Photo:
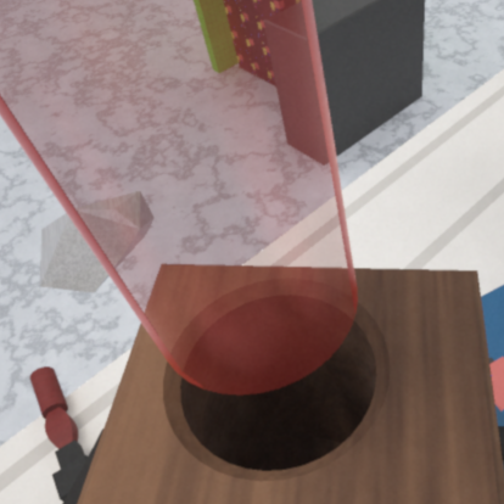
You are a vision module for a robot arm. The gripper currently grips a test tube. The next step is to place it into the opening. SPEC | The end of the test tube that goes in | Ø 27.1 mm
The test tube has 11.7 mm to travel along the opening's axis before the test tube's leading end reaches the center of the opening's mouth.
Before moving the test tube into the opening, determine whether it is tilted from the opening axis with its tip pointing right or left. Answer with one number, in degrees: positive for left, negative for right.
-4
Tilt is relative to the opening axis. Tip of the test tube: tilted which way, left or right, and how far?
4° to the right
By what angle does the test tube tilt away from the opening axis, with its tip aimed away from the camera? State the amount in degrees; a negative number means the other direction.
-2
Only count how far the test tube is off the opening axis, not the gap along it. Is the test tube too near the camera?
No
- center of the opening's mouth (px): (277,366)
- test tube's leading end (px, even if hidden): (259,307)
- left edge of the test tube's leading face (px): (171,335)
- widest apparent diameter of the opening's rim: 203 px
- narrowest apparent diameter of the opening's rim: 173 px
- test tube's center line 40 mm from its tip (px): (149,22)
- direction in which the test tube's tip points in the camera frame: [0.09, 0.66, 0.75]
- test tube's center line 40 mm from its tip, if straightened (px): (187,23)
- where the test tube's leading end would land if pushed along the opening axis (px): (271,352)
